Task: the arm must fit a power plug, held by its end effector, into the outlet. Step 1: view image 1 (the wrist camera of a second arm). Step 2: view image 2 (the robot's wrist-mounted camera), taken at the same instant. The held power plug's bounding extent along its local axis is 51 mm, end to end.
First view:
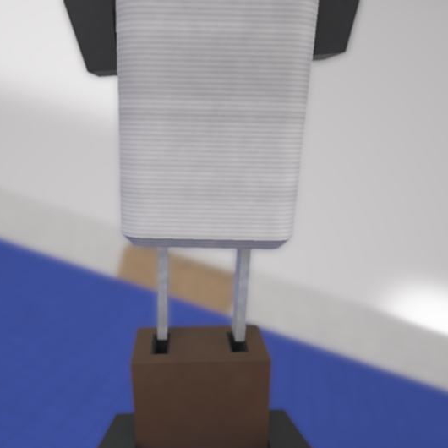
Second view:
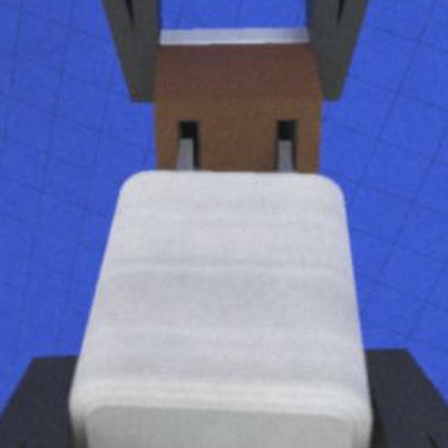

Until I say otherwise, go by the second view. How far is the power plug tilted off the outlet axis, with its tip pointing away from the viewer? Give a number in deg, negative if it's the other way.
-1
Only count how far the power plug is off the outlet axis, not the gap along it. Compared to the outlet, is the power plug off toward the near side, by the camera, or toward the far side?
Toward the far side, 2 mm.
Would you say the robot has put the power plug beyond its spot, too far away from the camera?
Yes
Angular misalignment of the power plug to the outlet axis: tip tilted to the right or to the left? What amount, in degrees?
right, 3°
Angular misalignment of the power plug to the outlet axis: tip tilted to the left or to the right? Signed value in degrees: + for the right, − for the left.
+3
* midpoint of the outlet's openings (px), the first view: [198, 342]
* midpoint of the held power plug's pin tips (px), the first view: [200, 334]
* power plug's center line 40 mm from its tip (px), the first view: [210, 73]
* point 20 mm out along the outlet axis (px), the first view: [197, 223]
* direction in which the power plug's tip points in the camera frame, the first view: [-0.02, 0.94, 0.35]
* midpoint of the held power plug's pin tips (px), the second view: [235, 159]
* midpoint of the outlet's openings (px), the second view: [237, 145]
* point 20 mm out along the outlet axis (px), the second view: [241, 234]
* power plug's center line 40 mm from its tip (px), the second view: [223, 381]
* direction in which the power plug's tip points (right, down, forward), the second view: [0.09, -0.50, 0.86]
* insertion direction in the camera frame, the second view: [0.04, -0.48, 0.87]
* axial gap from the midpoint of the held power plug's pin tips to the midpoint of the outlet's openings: 1 mm
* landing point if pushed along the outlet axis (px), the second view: [235, 156]
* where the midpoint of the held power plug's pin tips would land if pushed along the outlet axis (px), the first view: [200, 338]
